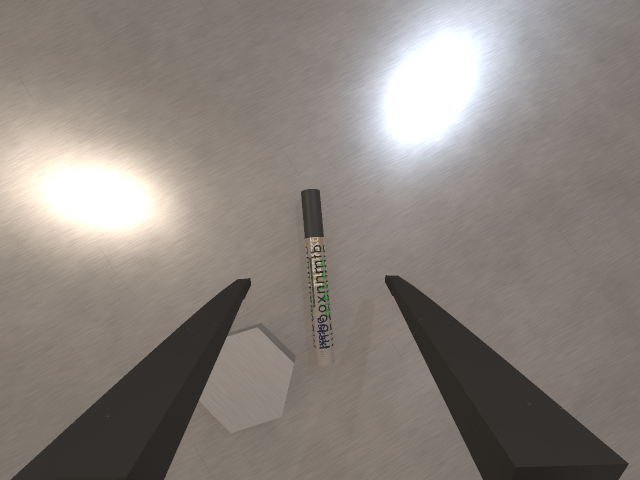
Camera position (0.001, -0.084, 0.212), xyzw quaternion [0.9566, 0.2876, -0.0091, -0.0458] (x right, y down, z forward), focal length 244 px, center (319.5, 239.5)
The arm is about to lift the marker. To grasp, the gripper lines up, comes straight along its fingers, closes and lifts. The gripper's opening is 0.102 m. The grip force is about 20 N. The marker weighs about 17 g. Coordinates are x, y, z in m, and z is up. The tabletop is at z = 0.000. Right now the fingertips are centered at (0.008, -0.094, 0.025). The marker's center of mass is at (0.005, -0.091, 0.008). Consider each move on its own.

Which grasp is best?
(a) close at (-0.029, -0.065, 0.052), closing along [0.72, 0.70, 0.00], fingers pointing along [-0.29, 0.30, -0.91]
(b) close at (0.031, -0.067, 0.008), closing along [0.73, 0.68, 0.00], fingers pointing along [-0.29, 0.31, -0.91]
(b)

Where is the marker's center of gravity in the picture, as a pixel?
(317, 273)

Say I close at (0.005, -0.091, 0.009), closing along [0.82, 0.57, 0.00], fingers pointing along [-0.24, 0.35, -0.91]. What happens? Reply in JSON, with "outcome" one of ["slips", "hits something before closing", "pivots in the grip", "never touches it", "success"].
{"outcome": "success"}

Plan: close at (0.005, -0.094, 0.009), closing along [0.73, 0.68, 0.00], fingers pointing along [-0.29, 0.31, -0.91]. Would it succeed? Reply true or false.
true
